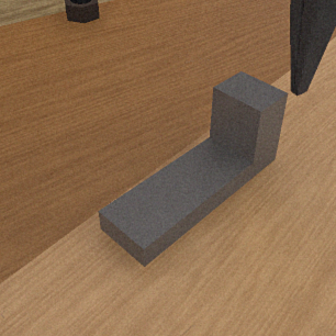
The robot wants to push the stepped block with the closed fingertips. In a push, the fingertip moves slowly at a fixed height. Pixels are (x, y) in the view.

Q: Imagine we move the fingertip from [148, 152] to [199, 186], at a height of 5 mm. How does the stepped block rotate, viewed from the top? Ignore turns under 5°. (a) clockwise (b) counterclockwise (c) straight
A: b
